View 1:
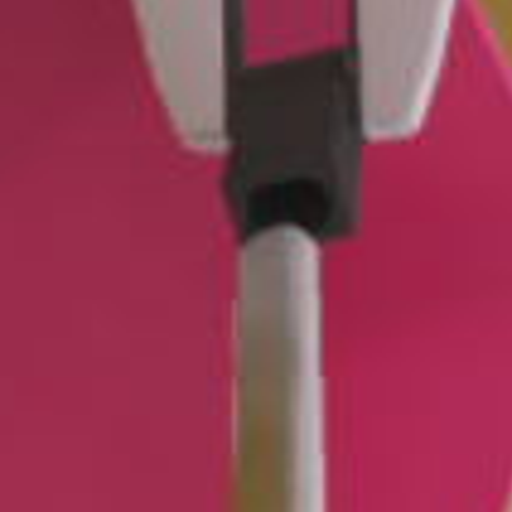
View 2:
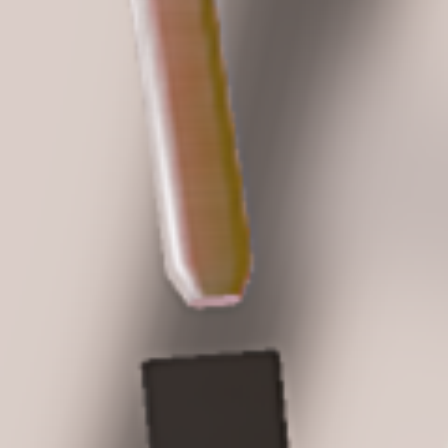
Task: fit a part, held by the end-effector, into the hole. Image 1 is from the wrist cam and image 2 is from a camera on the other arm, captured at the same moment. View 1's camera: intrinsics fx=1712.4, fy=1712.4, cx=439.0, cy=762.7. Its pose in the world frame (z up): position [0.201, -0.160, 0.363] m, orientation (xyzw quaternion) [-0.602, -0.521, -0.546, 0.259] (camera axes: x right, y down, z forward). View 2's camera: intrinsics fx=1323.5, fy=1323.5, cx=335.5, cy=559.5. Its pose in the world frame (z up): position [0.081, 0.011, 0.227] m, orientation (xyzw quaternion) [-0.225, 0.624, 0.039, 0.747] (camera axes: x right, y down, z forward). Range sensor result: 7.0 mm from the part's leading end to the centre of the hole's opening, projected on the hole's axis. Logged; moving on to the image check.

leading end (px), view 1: [276, 241]
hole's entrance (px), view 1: [288, 209]
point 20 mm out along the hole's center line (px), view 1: [277, 278]
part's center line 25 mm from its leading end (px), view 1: [276, 352]
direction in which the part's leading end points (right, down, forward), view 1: [-0.06, -0.73, 0.68]
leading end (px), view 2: [215, 301]
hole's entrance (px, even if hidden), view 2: [209, 361]
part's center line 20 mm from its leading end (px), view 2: [191, 136]
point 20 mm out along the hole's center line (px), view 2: [192, 187]
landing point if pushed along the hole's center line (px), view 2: [220, 361]
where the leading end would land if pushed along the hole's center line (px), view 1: [279, 218]

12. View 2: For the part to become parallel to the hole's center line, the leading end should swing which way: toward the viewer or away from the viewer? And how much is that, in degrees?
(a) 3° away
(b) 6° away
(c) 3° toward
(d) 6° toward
b

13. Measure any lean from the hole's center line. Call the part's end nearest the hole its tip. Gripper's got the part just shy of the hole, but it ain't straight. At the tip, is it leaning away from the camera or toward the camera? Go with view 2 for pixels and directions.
Toward

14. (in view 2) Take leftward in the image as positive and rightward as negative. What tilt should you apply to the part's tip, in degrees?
2°

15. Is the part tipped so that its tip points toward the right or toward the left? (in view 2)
Its tip points toward the right.

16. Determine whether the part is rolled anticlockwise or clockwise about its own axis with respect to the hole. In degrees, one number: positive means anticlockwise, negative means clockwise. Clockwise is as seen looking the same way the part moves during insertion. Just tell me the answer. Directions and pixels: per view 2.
7

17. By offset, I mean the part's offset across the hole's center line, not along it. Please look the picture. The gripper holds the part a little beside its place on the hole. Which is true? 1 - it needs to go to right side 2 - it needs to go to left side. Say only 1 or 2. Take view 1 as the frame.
1
